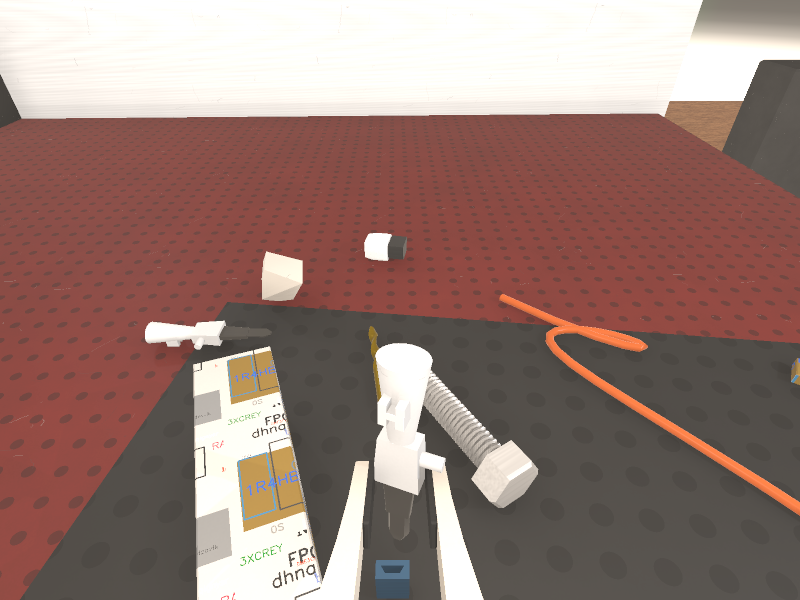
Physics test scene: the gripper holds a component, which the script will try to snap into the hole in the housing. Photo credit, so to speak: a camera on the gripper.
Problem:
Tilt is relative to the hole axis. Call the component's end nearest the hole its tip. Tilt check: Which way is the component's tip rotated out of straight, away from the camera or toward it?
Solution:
The tip is rotated 7.3° toward the camera.
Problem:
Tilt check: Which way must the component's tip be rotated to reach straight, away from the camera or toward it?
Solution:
The tip must be rotated 7.3° away from the camera.
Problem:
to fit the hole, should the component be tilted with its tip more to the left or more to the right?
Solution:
right
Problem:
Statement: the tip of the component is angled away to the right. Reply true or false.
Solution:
false
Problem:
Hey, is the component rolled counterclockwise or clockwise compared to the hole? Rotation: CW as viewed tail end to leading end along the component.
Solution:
clockwise
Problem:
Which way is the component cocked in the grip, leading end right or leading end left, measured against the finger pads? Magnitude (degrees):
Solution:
left, 1.4°
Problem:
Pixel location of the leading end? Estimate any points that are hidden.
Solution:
(397, 538)
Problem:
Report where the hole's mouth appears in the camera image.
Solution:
(392, 569)
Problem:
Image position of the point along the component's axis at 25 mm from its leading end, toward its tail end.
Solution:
(399, 489)
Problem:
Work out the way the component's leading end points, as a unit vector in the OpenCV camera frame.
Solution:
[-0.02, 0.87, 0.49]
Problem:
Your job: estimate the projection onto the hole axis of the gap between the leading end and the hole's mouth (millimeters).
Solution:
22 mm
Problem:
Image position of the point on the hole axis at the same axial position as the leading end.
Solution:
(391, 540)
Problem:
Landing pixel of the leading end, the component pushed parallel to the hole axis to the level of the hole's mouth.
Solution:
(397, 567)
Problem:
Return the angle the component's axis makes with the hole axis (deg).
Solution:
7.6°
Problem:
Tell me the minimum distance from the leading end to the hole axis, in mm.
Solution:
2 mm
